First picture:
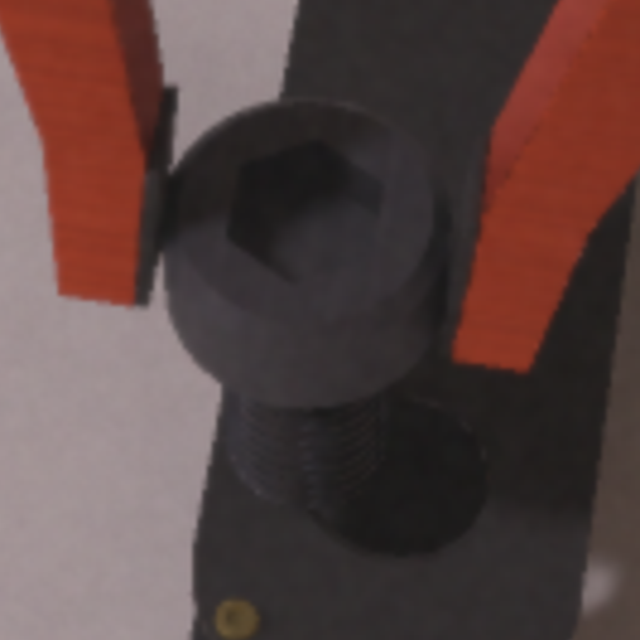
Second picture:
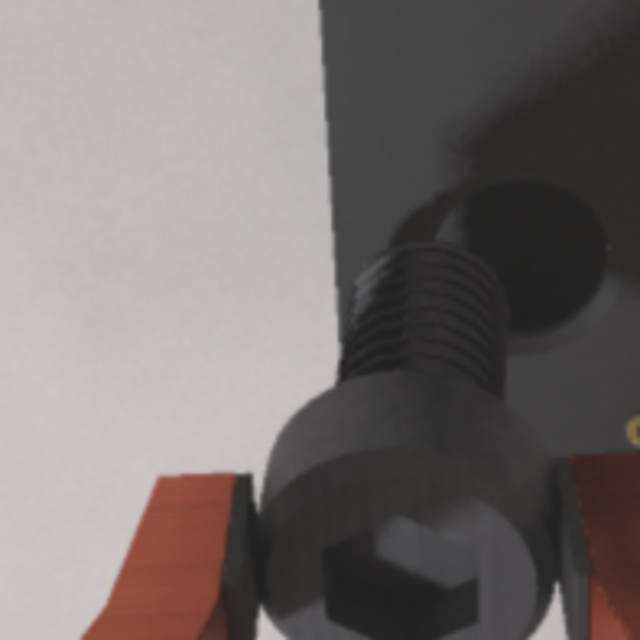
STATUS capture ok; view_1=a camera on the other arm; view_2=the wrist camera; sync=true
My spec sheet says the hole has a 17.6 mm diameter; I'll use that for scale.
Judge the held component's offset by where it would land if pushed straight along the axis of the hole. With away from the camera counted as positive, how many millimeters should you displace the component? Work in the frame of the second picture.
-0.9 mm

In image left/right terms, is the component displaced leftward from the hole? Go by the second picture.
Yes

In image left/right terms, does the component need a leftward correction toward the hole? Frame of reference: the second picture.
No

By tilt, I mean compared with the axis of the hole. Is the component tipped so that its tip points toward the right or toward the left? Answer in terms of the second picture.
Its tip points toward the right.

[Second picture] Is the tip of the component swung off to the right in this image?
Yes.
